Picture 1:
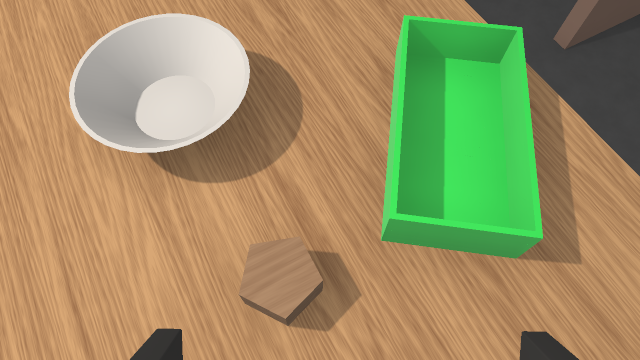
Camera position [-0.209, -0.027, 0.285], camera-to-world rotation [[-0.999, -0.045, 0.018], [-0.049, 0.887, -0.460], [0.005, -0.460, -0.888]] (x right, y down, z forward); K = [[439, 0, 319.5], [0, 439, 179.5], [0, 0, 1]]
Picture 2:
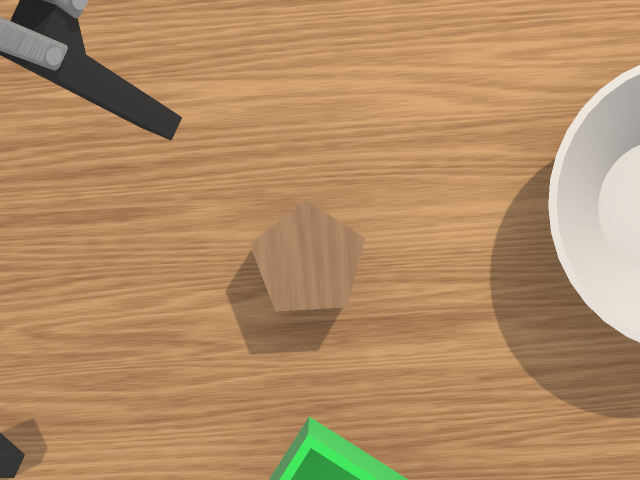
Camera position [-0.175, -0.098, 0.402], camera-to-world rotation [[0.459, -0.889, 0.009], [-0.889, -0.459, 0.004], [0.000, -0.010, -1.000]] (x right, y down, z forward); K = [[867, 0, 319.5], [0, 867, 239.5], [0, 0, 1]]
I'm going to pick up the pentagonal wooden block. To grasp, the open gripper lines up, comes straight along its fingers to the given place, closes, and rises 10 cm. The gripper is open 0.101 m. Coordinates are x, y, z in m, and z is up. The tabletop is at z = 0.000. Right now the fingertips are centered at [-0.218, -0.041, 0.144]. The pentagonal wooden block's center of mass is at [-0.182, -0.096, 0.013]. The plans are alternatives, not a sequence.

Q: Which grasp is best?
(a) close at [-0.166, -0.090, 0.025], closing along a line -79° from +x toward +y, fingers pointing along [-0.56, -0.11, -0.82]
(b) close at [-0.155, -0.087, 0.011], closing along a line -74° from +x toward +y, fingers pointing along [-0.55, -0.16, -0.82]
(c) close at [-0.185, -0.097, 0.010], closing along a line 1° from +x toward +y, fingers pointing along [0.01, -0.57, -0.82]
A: (c)
